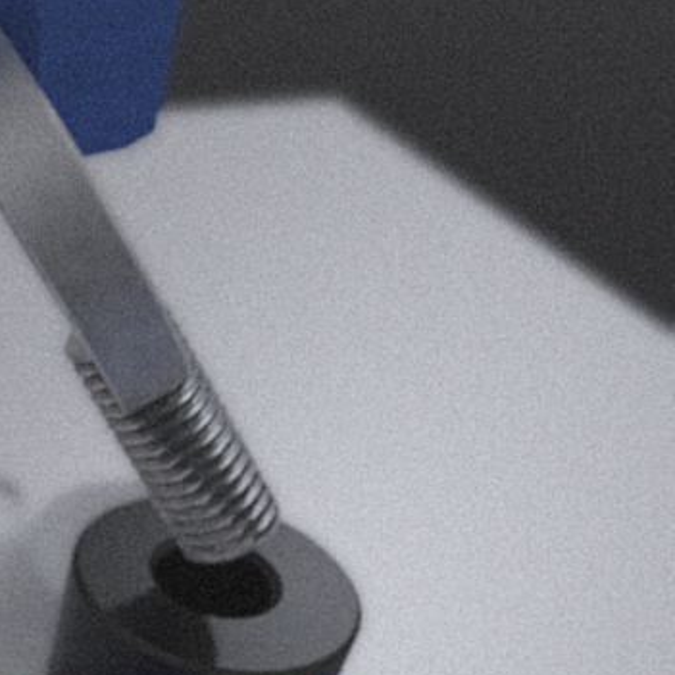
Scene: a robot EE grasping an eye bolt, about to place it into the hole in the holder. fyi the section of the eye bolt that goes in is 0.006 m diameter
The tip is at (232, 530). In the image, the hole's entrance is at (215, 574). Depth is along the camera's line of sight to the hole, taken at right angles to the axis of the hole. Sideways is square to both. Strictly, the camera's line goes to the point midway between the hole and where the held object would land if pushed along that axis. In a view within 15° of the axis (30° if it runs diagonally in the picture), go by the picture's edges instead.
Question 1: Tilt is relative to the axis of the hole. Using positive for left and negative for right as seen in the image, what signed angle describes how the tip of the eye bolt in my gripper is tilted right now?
-36°

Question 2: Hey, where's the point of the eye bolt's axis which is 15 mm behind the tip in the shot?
(111, 323)

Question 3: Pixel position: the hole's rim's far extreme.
(225, 543)

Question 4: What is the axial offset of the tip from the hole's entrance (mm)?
4

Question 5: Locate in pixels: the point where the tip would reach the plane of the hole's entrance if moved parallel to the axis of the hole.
(217, 576)
